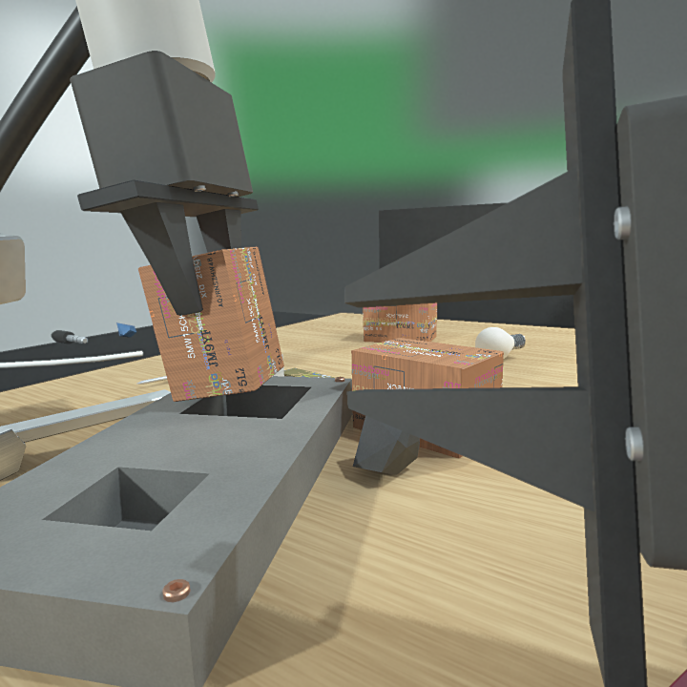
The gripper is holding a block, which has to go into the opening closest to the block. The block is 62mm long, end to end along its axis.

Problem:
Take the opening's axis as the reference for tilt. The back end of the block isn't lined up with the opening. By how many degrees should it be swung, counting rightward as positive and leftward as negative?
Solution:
+9°

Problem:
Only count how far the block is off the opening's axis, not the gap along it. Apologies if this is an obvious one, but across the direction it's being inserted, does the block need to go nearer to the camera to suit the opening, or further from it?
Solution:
nearer

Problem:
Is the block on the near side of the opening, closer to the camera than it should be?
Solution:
No

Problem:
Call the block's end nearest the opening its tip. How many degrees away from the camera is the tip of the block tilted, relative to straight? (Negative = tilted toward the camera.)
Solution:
-3°

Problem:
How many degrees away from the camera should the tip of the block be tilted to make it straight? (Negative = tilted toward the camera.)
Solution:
3°

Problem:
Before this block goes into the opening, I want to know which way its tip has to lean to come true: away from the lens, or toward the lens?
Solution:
Away from the lens

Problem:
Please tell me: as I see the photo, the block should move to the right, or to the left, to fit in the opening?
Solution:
To the right

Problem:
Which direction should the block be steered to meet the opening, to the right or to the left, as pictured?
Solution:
It should be steered to the right.

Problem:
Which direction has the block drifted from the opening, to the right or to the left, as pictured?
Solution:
It has drifted to the left.
